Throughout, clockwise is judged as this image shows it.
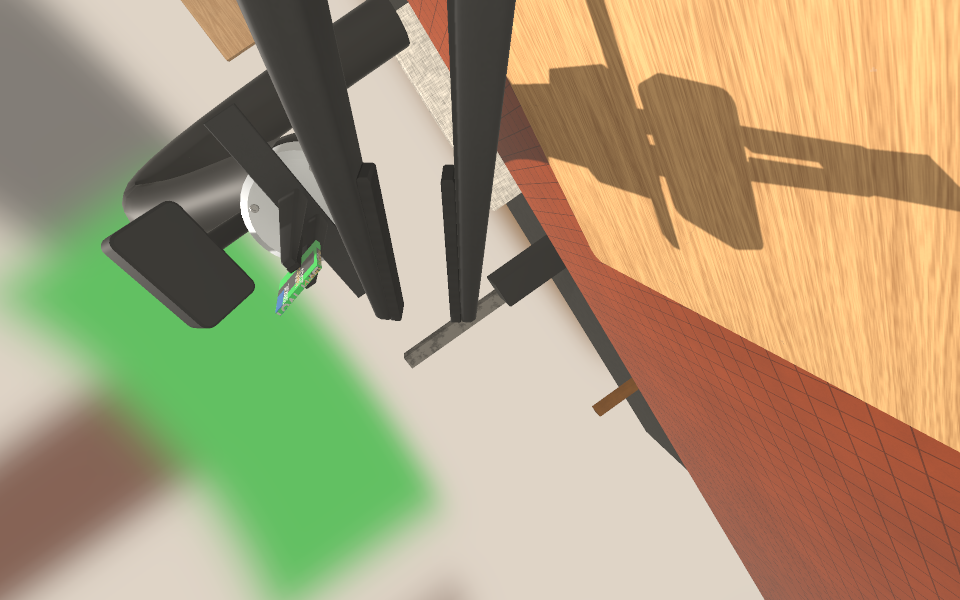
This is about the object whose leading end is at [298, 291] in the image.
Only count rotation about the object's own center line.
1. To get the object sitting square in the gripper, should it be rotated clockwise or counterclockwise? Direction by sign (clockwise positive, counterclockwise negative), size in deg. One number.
14
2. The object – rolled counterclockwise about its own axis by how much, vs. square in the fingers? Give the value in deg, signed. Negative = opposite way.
14
